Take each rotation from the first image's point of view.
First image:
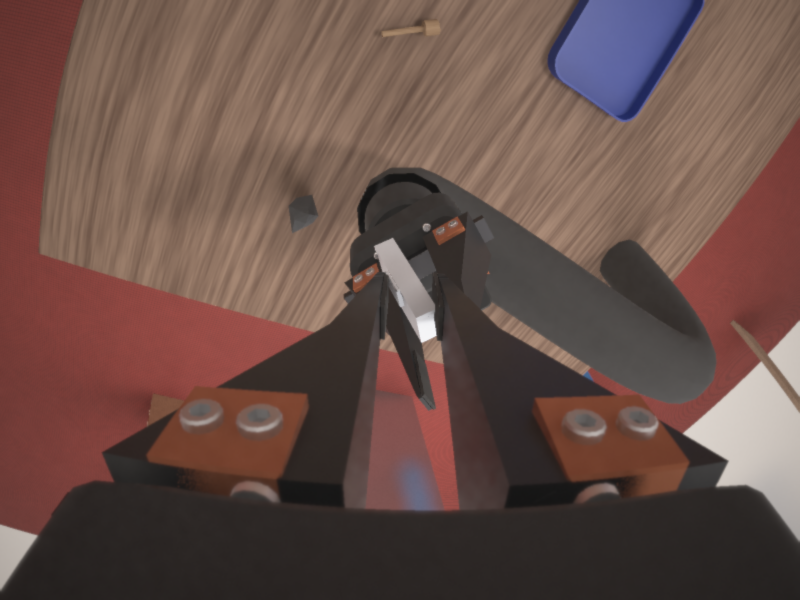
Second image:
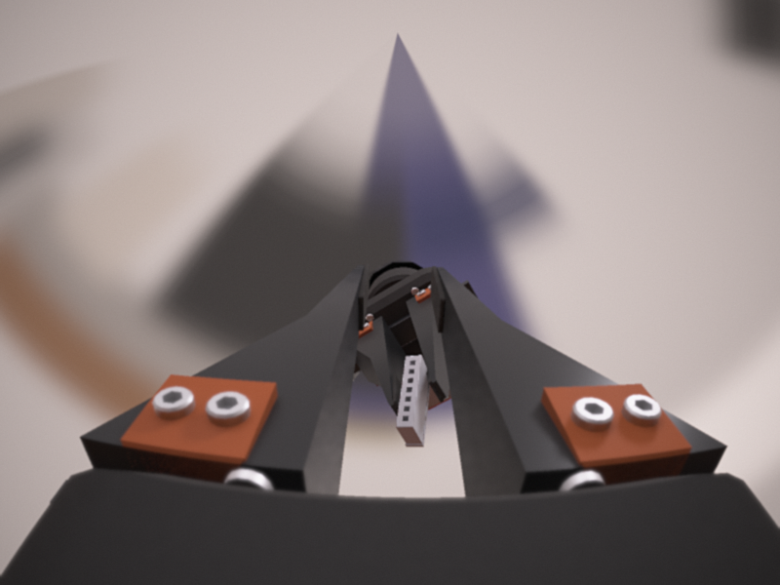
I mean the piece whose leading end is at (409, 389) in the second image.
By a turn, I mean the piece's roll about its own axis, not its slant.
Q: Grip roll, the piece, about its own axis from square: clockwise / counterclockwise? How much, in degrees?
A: Counterclockwise, 26°
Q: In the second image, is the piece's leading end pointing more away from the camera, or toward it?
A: Toward
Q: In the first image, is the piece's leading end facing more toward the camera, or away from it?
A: Away
